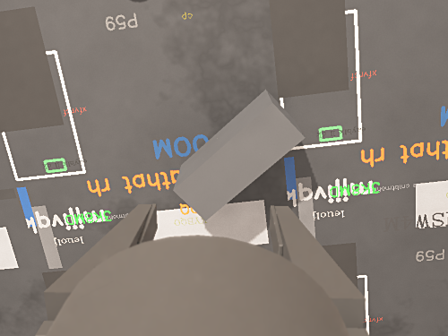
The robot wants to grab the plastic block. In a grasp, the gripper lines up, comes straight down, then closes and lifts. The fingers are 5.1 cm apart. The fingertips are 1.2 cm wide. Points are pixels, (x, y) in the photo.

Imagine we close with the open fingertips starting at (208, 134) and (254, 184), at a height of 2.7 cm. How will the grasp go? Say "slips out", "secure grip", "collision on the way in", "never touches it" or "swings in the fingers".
secure grip
